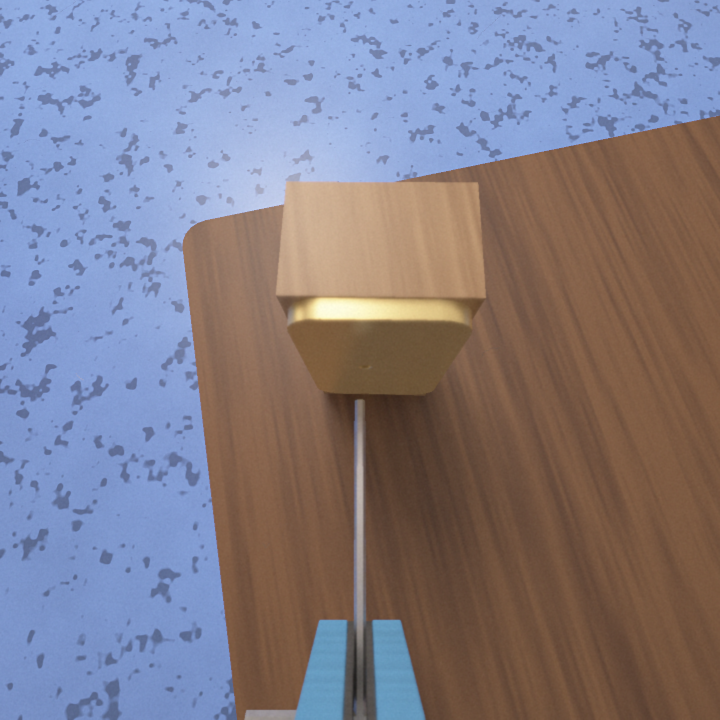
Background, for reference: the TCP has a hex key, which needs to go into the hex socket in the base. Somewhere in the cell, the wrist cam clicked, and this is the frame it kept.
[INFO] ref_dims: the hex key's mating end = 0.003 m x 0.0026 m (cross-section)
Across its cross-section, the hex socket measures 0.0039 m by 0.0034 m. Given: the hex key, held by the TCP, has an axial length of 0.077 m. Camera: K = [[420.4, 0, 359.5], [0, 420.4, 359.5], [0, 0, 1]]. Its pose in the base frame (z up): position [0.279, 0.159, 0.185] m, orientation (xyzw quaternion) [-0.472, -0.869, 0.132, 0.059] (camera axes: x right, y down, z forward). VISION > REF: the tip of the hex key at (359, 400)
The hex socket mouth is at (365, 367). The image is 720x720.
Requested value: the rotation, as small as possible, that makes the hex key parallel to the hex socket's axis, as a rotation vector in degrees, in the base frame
[-2, 2, -1]

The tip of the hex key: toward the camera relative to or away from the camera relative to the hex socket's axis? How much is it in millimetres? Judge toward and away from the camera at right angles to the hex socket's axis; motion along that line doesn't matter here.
1.9 mm toward

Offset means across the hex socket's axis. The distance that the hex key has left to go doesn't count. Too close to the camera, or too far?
Too close.

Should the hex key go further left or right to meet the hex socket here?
right

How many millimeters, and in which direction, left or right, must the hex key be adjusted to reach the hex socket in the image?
1.3 mm, right

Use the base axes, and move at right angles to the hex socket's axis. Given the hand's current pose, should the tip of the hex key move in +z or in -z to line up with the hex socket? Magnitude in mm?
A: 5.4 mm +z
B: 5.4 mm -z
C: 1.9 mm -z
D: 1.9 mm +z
C

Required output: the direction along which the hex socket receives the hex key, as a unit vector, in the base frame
[-0.85, -0.53, 0.00]

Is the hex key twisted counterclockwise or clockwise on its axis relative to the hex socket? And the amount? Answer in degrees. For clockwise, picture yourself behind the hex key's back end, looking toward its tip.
Hard to tell from this view: probably between 42° clockwise and 4° counterclockwise. A closer look or another angle would help.

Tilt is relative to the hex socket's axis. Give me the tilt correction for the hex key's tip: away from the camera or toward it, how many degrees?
Toward the camera, 3°

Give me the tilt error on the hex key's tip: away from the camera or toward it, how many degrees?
Away from the camera, 3°
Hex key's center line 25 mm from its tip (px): (359, 490)
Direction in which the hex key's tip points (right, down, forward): [0.00, -0.94, 0.33]
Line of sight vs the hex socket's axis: 74°
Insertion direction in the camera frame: [0.02, -0.96, 0.29]
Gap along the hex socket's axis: 10.6 mm
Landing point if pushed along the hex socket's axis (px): (360, 365)
